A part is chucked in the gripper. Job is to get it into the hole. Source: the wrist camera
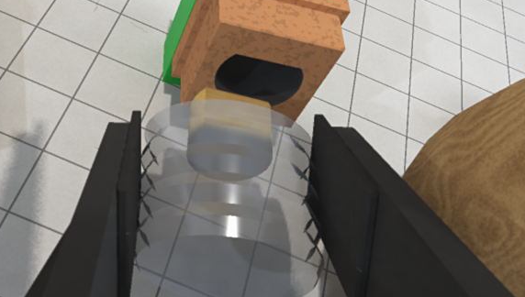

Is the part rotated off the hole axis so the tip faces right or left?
right
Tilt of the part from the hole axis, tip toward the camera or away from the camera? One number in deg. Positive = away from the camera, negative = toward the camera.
1
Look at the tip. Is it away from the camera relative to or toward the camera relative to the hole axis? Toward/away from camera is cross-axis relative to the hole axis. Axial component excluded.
toward
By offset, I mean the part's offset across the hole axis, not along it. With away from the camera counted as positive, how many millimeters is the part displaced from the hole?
-4.0 mm
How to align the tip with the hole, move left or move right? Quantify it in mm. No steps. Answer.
6.9 mm right
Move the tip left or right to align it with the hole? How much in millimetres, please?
6.9 mm right
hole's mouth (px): (258, 79)
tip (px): (230, 108)
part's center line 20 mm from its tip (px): (228, 181)
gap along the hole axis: 11.9 mm
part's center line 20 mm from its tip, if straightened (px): (233, 182)
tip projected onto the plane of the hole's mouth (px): (228, 70)
